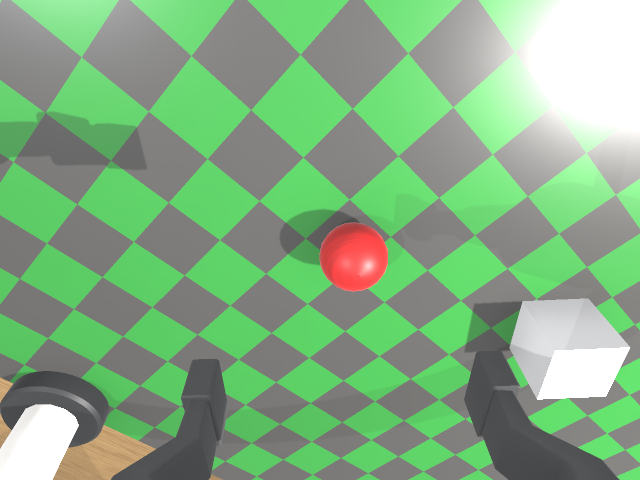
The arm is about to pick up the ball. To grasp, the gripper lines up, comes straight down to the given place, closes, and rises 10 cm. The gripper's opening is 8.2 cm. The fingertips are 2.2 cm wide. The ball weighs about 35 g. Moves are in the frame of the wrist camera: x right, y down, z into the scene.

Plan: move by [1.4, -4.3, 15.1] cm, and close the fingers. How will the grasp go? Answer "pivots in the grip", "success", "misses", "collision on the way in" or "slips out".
success

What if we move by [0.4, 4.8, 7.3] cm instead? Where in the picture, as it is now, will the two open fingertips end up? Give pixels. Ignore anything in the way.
[265, 429] and [427, 424]

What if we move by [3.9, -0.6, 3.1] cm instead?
[336, 344] and [537, 338]
